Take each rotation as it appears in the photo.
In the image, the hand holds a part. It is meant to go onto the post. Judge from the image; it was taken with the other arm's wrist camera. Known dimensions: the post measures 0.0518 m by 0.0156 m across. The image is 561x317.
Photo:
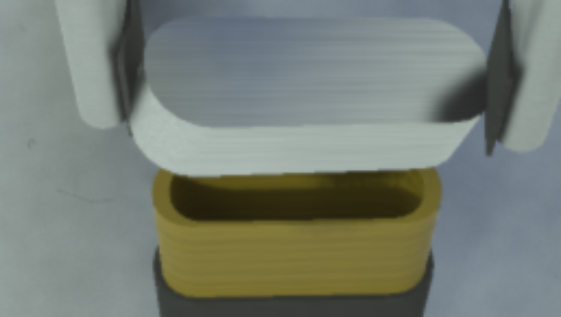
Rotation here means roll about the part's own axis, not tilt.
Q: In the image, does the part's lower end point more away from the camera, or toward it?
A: Away
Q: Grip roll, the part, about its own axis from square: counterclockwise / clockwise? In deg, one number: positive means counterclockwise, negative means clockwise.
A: +15
